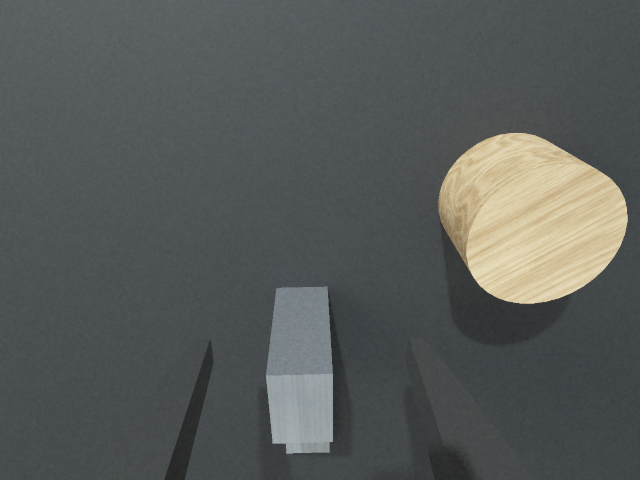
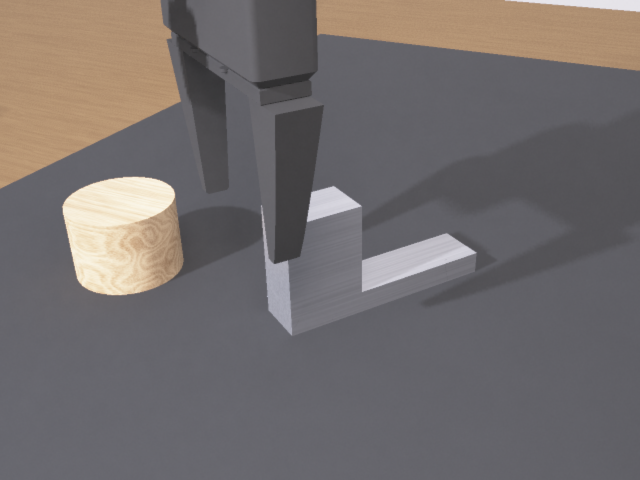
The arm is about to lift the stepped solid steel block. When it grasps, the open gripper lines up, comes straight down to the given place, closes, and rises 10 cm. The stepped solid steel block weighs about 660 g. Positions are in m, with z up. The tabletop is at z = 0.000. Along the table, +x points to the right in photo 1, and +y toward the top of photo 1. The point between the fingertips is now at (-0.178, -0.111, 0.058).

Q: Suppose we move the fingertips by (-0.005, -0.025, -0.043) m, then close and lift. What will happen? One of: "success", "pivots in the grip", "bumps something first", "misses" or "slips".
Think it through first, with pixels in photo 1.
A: Open fingertips: (224, 328) and (375, 327)
Their height above the table: 0.015 m
Way in: clear.
The fingers overlap it by 0.045 m from their tips.
Width at the pads: 0.026 m
Once gripped, the pads press on it head-on.
Weight: about 660 g
Center of mass: (303, 372), 0.021 m horizontally from the middle of where it's gripped
The pads can hold that.
Answer: success

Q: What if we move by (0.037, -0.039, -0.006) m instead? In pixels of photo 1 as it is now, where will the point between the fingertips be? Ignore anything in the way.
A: (396, 408)

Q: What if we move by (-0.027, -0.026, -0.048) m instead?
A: (257, 322)
